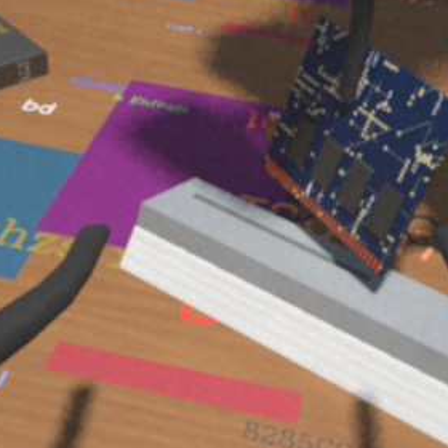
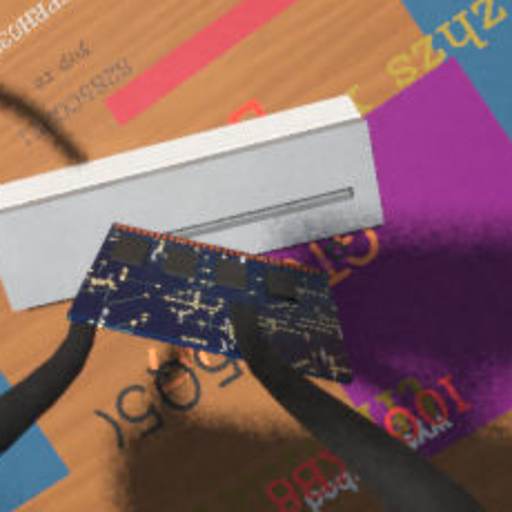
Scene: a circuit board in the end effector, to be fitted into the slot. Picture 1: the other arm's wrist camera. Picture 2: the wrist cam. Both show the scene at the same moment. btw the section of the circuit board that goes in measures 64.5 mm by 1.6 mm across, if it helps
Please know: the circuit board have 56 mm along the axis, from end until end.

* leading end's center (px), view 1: (317, 216)
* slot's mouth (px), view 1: (278, 235)
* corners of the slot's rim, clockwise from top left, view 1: (191, 196), (197, 193), (372, 277), (368, 281)
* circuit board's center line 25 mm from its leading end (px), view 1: (346, 148)
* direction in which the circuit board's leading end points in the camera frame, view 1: [-0.34, 0.86, 0.37]
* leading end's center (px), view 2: (218, 248)
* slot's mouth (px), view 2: (245, 218)
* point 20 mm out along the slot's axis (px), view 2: (251, 240)
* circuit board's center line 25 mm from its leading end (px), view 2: (214, 286)
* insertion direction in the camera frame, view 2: [0.03, -0.34, 0.94]
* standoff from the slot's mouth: 10.3 mm
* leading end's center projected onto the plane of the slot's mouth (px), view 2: (217, 236)
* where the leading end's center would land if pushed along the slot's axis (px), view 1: (308, 244)
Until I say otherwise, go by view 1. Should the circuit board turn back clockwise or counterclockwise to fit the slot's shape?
counterclockwise
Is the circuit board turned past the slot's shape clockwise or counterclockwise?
clockwise
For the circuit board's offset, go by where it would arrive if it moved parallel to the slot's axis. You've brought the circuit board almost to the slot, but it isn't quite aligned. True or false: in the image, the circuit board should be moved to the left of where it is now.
True
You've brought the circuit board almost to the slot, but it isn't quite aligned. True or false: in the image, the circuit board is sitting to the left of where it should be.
False
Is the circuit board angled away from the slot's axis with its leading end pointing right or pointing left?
left
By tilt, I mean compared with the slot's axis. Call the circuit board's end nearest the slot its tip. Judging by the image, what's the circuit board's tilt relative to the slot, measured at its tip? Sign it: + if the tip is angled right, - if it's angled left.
-6.0°
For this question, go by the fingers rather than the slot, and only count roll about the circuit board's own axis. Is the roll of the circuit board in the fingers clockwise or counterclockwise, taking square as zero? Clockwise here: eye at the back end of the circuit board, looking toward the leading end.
clockwise
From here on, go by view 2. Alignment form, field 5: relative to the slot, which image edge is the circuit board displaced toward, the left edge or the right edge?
Left edge
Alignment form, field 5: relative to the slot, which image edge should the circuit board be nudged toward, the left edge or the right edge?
Right edge
